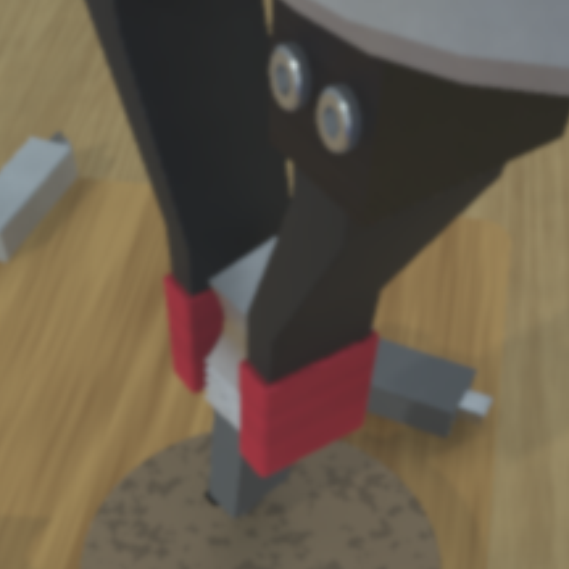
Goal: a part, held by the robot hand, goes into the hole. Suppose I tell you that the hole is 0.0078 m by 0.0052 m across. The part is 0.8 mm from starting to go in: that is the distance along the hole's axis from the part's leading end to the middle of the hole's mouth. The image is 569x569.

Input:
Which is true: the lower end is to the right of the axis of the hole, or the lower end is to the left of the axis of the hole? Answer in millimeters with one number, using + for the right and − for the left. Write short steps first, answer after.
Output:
Lower end at x=246, y=503, hole at x=220, y=492
Gap along the axis ≈ 0.8 mm
Pushed straight in, it lands at x=246, y=505
Its miss has a component of 26.1 px to the right
Scale that way ≈ 4.27 px/mm
Offset = 26.1 / 4.27 = 6.1 mm
So: 6.1
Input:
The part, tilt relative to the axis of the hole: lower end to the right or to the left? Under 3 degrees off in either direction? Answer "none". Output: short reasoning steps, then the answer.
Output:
Lower end at x=246, y=503
10 mm back along its center line: x=250, y=477
If it were straight, that would be at x=246, y=472
The difference has a component of 3.9 px to the right
At about 4.55 px/mm, that's 3.9 / 4.55 = 0.9 mm
Its rear end leans asin(0.9 / 10) = 5° that way, so its lower end points to the left
So: Left
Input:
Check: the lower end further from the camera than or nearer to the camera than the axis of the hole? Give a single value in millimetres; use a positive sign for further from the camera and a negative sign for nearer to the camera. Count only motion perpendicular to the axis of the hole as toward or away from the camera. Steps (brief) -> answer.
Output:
Lower end at x=246, y=503, hole at x=220, y=492
Gap along the axis ≈ 0.8 mm
Pushed straight in, it lands at x=246, y=505
Its miss has a component of 14.0 px nearer to the camera
Scale that way ≈ 3.36 px/mm
Offset = 14.0 / 3.36 = 4.2 mm
So: -4.2
